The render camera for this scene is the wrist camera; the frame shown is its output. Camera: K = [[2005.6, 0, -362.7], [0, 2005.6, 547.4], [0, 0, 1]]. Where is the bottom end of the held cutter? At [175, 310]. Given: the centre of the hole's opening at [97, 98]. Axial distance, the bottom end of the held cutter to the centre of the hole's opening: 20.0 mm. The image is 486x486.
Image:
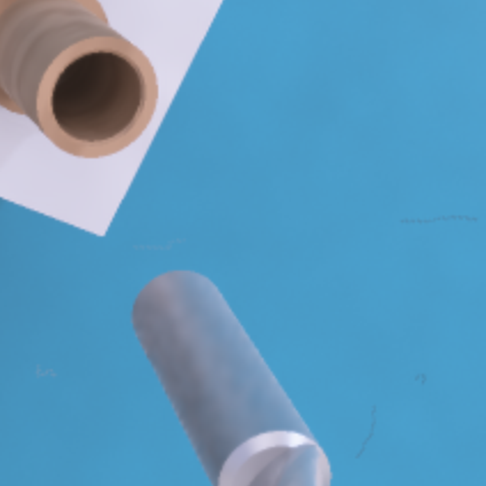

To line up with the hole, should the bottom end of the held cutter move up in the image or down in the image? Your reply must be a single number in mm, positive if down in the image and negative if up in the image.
-22.2
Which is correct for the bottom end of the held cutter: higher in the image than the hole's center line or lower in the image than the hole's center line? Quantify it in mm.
22.2 mm lower
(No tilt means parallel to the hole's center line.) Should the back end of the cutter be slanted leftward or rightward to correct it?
It should be slanted rightward.
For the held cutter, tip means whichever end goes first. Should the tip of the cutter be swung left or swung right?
It should be swung left.
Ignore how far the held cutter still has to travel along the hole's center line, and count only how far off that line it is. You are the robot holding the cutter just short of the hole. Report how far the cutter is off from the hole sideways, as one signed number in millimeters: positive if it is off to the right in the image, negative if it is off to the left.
+7.0 mm
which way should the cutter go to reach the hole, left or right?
left
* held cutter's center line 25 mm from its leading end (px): [216, 382]
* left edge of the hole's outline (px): [52, 98]
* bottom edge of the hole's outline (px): [93, 142]
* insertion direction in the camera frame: [-0.05, -0.44, 0.90]
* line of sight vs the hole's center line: 20°
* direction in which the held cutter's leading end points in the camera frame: [0.05, -0.44, 0.90]
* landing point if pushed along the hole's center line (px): [132, 261]
